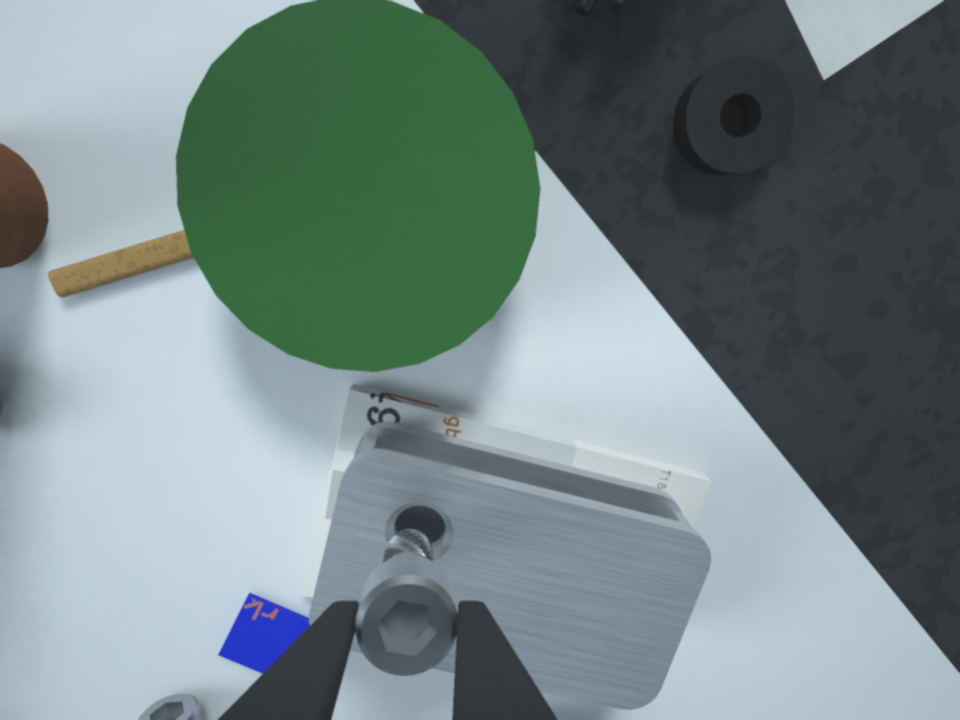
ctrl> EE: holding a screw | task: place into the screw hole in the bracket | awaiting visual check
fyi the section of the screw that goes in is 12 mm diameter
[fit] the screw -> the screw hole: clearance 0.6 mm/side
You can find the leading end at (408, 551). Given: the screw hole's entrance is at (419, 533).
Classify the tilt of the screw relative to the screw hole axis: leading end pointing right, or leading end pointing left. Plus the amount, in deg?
Left, 3°
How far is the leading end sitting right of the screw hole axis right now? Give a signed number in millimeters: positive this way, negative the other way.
-1.8
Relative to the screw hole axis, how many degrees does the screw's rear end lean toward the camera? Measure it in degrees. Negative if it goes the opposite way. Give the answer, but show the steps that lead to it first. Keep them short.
Leading end at (408, 551)
30 mm back along its center line: (407, 603)
If it were straight, that would be at (394, 633)
The difference has a component of 29.4 px toward the camera
At about 4.41 px/mm, that's 29.4 / 4.41 = 6.7 mm
Its rear end leans asin(6.7 / 30) = 13° that way, so its leading end points away from the camera
Answer: +13
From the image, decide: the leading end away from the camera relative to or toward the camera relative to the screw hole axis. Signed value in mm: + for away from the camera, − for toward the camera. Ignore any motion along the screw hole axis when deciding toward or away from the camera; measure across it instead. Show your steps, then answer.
Leading end at (408, 551), screw hole at (419, 533)
Gap along the axis ≈ 3.0 mm
Pushed straight in, it lands at (409, 545)
Its miss has a component of 13.3 px away from the camera
Scale that way ≈ 3.59 px/mm
Offset = 13.3 / 3.59 = 3.7 mm
Answer: +3.7
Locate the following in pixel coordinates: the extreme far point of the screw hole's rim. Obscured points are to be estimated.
(415, 556)
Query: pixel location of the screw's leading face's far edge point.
(405, 574)
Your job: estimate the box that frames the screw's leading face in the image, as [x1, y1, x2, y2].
[385, 528, 431, 574]
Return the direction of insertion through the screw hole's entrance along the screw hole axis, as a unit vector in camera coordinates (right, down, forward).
[-0.02, -0.23, 0.97]
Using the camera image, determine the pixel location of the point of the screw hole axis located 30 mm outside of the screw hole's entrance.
(408, 609)
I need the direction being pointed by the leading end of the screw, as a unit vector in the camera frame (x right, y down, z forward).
[-0.11, -0.02, 0.99]
